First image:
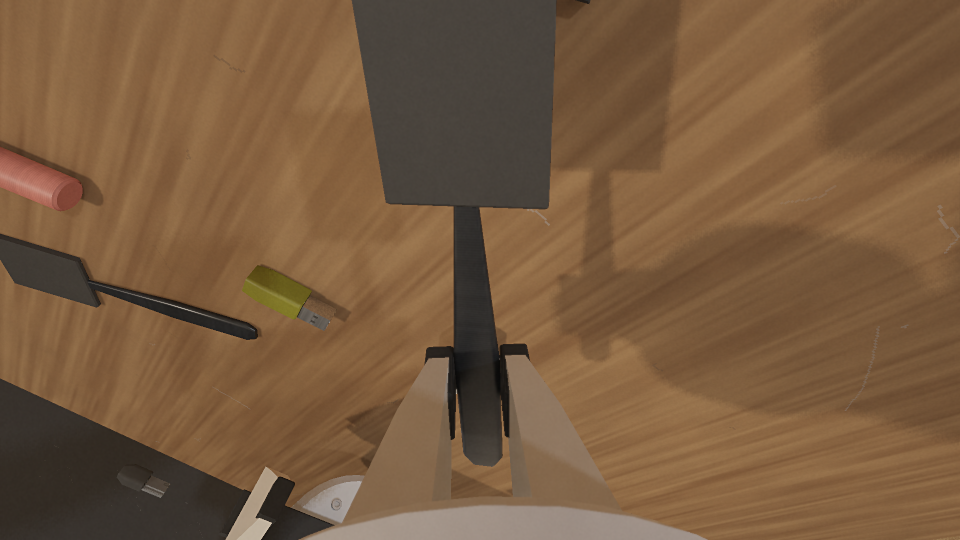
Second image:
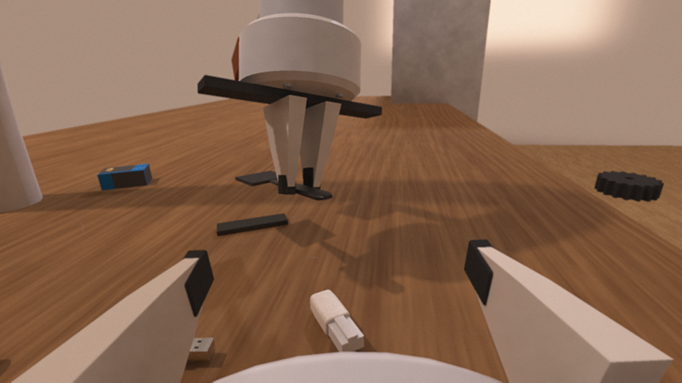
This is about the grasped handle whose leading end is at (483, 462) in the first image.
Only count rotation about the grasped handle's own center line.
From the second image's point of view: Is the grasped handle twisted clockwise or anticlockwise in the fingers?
anticlockwise
